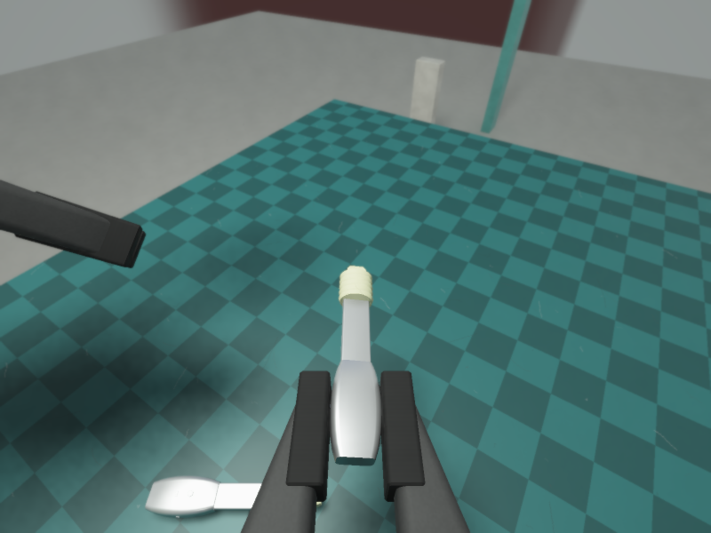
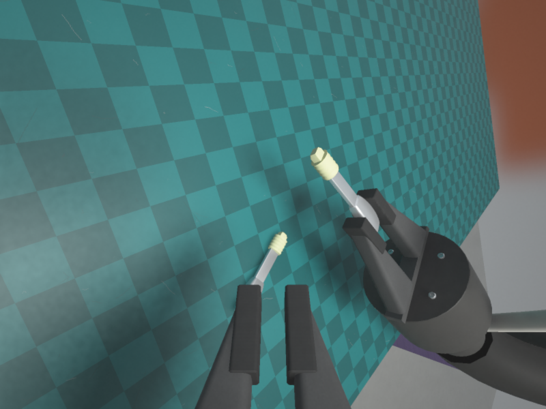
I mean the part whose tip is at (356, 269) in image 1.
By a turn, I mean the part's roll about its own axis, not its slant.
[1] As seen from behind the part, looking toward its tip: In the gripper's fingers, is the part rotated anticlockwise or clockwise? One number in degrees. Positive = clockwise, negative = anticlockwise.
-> 8.1
